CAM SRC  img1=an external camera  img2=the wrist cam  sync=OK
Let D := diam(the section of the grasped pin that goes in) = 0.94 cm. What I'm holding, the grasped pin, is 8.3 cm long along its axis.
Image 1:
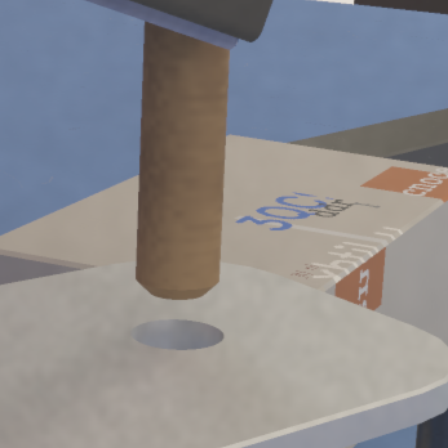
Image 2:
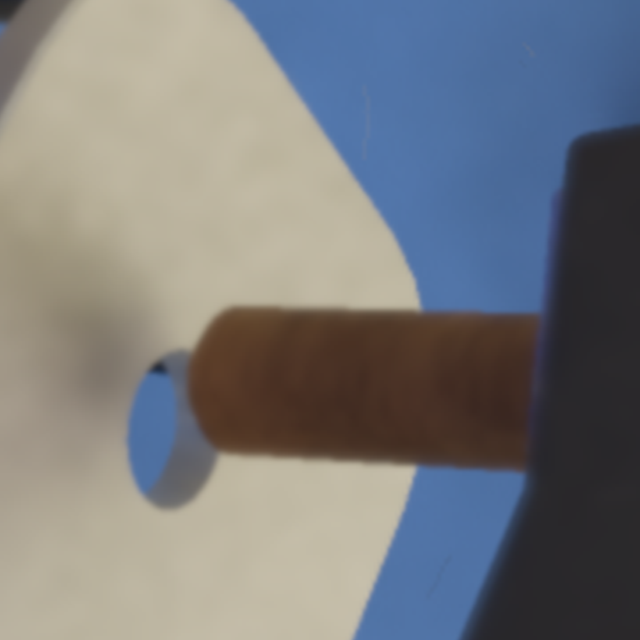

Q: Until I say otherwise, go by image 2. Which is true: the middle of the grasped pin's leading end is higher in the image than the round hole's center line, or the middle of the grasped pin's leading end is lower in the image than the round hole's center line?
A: higher
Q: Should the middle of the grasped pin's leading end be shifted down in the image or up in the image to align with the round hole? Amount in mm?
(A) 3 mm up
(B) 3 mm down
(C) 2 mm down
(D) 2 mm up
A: B
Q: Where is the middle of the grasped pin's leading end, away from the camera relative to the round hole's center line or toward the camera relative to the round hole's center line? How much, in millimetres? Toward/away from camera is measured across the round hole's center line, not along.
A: toward, 2 mm
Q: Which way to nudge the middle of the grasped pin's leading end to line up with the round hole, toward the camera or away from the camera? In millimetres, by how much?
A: away, 2 mm
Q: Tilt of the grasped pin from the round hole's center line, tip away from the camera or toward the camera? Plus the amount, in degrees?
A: away, 1.4 degrees
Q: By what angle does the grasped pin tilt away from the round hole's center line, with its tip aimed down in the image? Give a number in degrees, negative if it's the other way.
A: 2.3
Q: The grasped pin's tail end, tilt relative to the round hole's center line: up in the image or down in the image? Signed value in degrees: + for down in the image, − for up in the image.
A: -2.3
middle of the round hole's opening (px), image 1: (177, 334)
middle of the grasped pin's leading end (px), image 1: (177, 292)
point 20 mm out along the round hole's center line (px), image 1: (186, 161)
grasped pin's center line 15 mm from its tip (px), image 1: (182, 163)
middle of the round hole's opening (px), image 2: (177, 429)
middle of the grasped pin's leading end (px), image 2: (216, 379)
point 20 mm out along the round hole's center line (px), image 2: (447, 457)
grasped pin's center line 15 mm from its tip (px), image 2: (419, 388)
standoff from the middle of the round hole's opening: 4 mm
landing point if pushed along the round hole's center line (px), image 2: (167, 374)
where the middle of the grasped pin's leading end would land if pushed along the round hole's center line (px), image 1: (175, 323)
